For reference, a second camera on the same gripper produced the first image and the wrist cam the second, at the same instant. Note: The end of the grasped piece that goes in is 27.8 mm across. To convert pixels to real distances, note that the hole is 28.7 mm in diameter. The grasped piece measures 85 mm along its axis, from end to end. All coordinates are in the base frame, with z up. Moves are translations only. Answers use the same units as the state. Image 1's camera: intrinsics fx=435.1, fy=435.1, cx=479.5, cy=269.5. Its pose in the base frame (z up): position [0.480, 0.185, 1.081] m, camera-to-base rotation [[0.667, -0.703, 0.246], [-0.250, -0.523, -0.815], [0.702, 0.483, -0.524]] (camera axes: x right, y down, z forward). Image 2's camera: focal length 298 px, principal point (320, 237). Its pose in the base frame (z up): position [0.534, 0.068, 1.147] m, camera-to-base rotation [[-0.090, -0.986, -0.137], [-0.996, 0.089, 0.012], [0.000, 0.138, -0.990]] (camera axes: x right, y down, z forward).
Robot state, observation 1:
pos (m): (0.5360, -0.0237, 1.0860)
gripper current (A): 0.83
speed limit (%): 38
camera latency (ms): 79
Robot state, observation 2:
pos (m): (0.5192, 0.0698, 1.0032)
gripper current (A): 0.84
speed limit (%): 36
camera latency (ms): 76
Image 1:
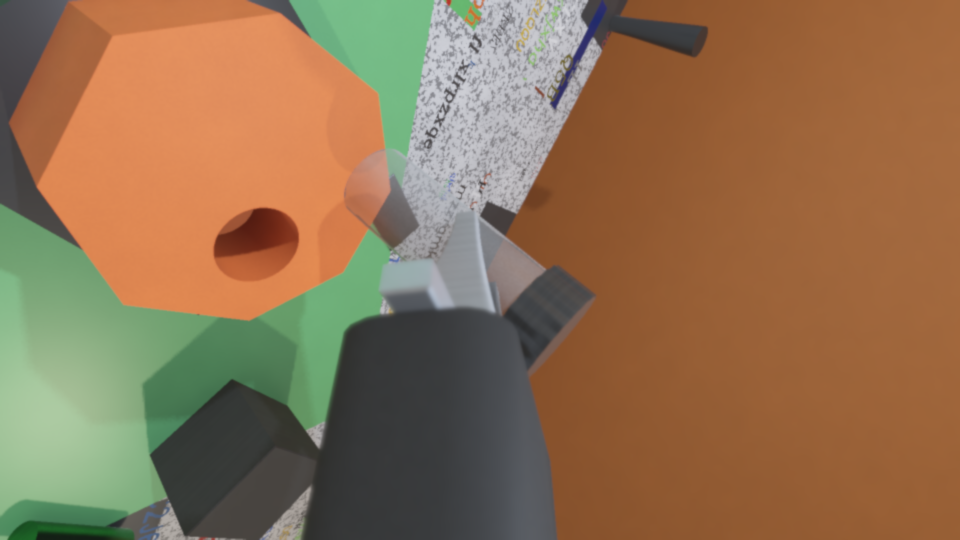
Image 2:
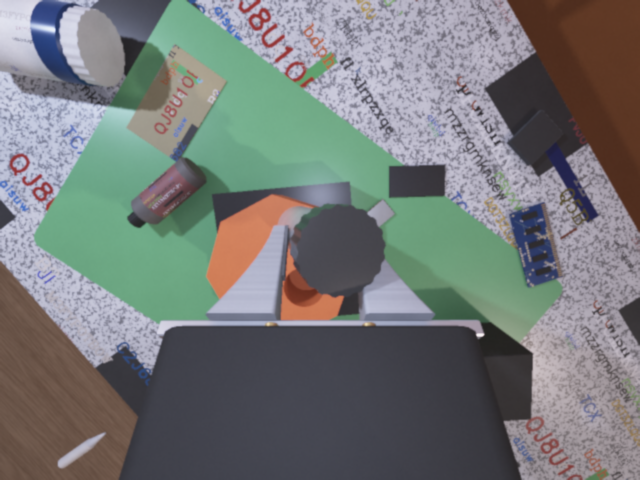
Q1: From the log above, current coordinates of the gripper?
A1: (0.5192, 0.0698, 1.0032)

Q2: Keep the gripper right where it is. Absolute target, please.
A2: (0.5192, 0.0698, 1.0032)
